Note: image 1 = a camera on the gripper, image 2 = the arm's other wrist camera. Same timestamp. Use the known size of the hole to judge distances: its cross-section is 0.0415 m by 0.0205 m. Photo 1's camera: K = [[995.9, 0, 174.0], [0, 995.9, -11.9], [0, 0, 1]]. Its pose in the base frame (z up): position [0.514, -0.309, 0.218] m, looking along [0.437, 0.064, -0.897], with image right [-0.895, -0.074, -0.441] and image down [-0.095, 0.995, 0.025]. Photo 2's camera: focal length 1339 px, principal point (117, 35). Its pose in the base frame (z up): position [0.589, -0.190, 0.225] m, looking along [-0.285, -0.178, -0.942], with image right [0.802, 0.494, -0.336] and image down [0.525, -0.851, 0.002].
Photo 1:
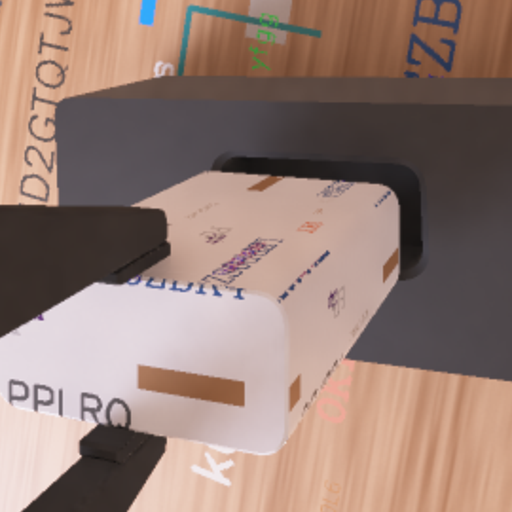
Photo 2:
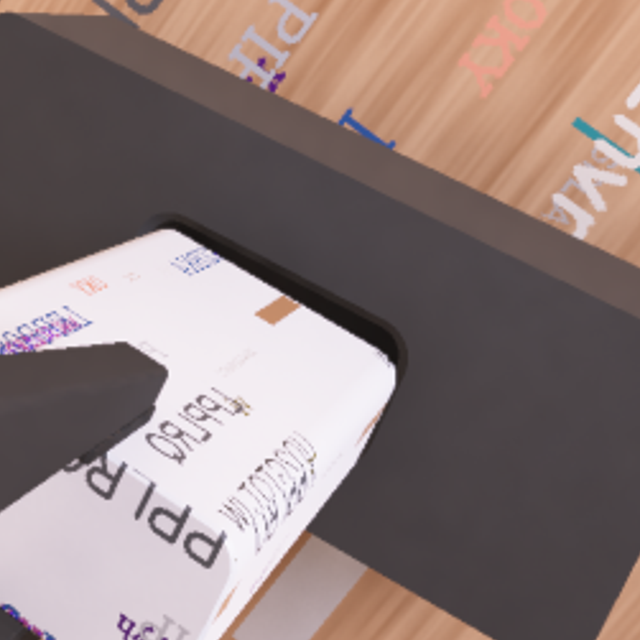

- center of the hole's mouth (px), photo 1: (314, 213)
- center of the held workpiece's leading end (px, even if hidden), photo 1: (292, 228)
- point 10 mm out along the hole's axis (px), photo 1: (297, 225)
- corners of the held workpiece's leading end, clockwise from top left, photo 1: (195, 171), (397, 187), (397, 289), (195, 265)
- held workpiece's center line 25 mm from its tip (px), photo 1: (249, 261)
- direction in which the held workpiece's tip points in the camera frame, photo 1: [0.39, 0.00, 0.92]
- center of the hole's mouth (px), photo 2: (250, 336)
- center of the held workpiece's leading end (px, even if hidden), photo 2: (247, 348)
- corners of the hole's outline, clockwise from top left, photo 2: (156, 212), (407, 343), (348, 466), (105, 330)
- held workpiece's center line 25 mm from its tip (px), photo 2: (188, 391)
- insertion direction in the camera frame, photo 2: [0.34, 0.00, 0.94]
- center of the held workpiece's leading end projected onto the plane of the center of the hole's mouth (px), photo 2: (262, 335)
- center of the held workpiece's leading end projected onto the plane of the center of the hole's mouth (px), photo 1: (306, 217)
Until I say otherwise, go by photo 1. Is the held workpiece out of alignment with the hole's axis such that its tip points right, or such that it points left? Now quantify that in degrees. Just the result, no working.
3° left
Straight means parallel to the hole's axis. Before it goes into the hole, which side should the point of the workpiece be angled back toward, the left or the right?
It should be angled back toward the right.
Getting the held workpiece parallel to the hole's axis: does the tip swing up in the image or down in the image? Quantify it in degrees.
1° up
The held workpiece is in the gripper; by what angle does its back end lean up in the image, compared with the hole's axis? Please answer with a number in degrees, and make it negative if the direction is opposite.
1
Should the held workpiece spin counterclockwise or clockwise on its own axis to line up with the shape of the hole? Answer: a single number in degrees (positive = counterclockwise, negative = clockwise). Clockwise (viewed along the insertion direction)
2
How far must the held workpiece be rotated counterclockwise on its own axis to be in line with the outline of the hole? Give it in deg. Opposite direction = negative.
2
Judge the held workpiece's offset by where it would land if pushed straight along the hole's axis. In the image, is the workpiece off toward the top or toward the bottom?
Bottom
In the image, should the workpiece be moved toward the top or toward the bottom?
Top
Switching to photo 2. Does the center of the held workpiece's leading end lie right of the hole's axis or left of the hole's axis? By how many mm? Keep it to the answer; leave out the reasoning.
1.8 mm right
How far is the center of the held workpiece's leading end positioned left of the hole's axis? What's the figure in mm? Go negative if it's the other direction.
-1.8
